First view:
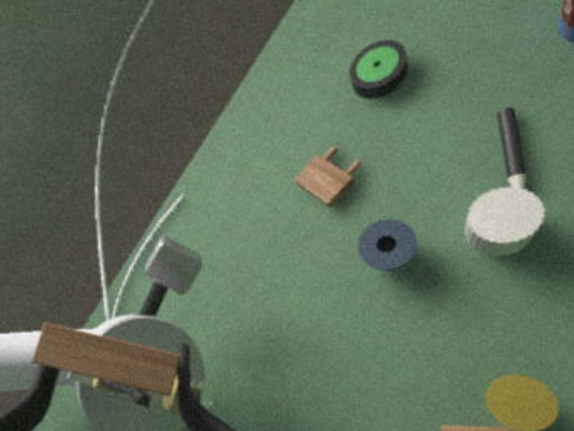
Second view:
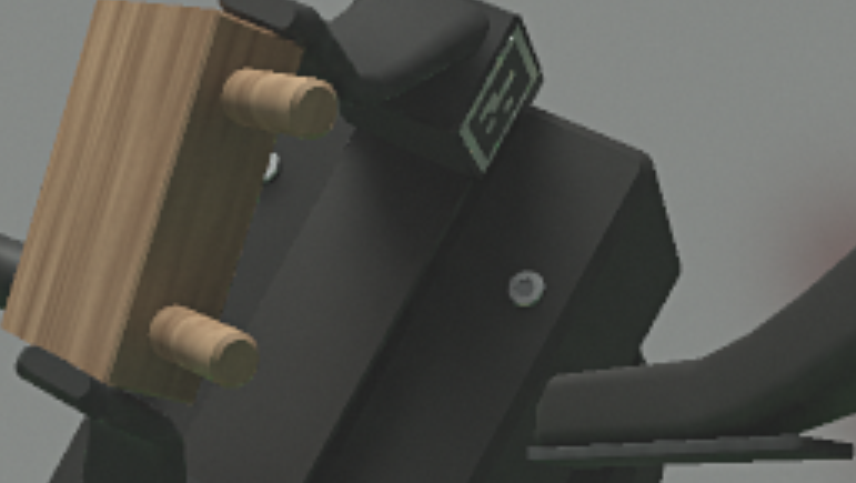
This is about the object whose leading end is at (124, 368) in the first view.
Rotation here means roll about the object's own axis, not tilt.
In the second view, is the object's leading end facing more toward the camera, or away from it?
Toward

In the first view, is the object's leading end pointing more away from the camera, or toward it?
Away

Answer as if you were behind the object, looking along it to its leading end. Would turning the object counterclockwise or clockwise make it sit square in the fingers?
Counterclockwise
